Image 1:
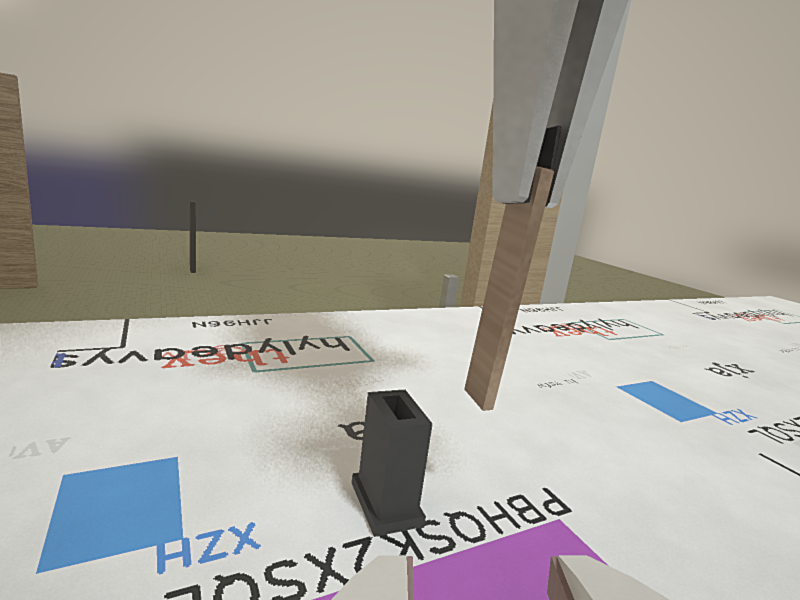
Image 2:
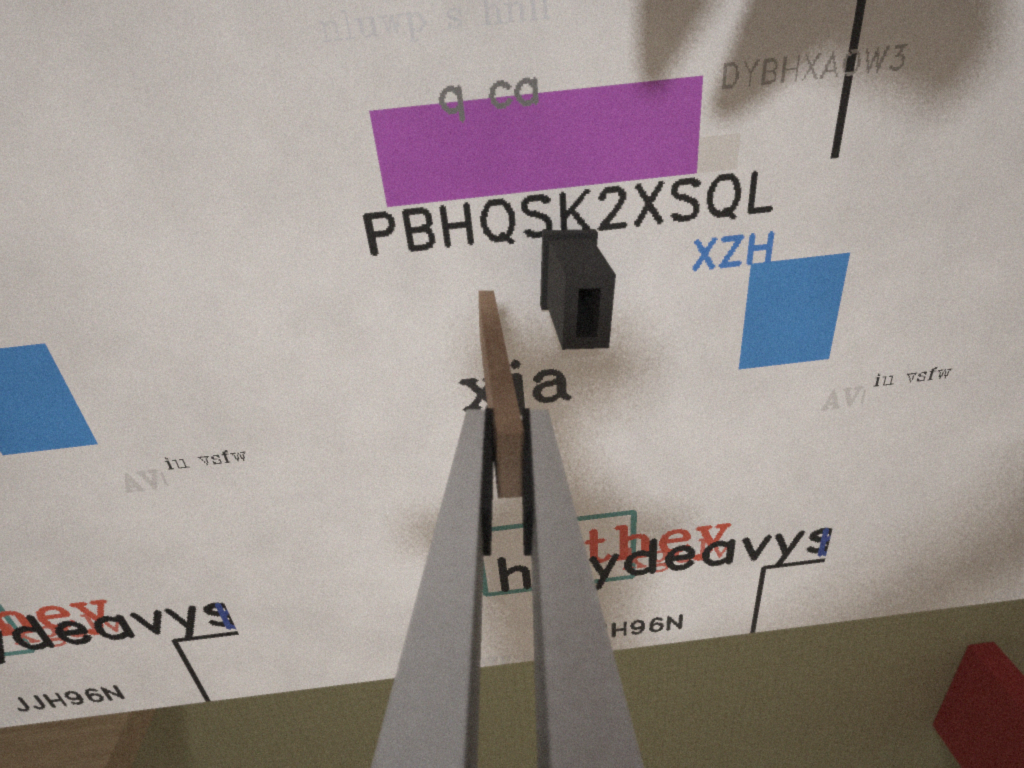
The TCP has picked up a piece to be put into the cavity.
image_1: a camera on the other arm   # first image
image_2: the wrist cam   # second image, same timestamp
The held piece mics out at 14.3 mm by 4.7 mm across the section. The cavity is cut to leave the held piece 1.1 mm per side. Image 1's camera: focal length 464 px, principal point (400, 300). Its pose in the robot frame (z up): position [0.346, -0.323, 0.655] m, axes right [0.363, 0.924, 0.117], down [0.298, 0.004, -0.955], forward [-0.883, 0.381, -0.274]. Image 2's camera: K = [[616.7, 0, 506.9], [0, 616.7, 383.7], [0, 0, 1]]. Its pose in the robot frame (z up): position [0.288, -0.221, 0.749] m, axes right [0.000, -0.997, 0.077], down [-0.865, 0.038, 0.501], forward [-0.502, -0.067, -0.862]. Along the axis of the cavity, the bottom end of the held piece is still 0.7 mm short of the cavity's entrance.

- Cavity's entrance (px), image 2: (588, 313)
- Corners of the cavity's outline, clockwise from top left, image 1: (381, 396), (399, 395), (416, 418), (397, 420)
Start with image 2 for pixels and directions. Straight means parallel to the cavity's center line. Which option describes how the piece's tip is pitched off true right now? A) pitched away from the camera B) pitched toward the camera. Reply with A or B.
A
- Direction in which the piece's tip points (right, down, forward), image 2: [-0.08, -0.42, 0.90]
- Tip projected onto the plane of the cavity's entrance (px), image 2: (486, 311)
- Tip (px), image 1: (477, 400)
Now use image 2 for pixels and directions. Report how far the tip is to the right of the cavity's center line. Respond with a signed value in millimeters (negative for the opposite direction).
-30.1
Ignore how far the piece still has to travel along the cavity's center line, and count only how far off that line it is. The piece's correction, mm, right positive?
30.1 mm
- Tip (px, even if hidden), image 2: (486, 312)
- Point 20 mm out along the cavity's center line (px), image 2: (601, 341)
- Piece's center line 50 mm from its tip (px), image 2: (497, 380)
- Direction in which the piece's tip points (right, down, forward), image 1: [-0.14, 0.93, 0.35]
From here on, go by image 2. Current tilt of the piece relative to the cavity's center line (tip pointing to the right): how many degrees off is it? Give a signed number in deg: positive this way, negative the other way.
-2
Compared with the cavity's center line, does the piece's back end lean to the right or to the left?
Right
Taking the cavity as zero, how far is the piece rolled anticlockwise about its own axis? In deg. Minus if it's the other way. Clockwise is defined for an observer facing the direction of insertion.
0
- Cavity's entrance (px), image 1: (398, 407)
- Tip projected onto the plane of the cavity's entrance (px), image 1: (477, 402)
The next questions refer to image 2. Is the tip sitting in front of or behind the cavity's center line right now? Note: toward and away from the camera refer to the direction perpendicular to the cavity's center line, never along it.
In front
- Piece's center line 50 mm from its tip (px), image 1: (507, 276)
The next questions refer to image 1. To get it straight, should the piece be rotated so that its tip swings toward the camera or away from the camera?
Toward the camera
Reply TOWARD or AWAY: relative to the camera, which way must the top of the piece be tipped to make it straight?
AWAY
